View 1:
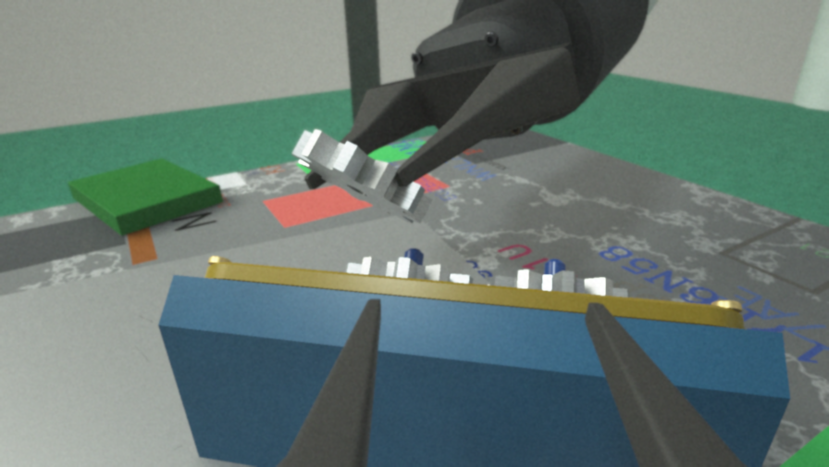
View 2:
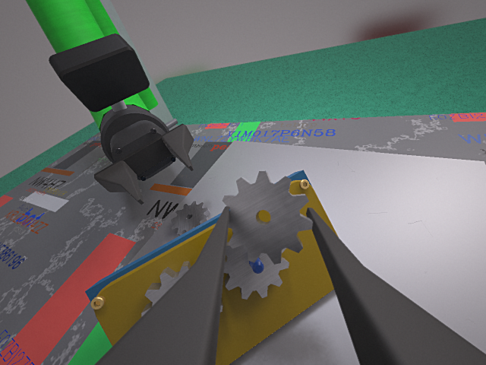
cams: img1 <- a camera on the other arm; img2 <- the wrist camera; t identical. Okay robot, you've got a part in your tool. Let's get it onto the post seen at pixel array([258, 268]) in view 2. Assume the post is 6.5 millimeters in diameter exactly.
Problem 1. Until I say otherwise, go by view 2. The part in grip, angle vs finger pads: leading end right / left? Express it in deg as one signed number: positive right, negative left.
+15
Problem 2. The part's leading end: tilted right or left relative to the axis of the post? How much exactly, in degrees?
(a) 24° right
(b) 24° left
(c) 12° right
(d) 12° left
a
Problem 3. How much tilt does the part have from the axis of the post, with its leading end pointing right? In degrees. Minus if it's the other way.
+24
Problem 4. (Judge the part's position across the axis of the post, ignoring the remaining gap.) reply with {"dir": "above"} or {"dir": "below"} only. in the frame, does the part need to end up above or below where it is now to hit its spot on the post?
{"dir": "below"}
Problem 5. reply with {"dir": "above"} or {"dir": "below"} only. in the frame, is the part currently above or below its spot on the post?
{"dir": "above"}
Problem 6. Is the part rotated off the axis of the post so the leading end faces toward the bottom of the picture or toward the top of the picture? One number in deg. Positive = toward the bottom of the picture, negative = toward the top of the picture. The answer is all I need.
-2
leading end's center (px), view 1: (356, 190)
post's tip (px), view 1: (414, 250)
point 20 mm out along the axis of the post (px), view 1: (422, 195)
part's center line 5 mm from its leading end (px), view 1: (364, 175)
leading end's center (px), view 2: (265, 215)
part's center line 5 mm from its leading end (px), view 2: (264, 216)
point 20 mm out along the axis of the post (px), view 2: (270, 287)
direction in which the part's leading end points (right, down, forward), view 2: [0.25, 0.03, 0.97]
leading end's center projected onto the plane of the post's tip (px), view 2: (260, 213)
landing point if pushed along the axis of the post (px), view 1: (351, 217)
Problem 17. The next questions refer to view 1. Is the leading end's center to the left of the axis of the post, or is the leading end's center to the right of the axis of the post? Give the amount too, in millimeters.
21 mm left
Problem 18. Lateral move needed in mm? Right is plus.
21 mm
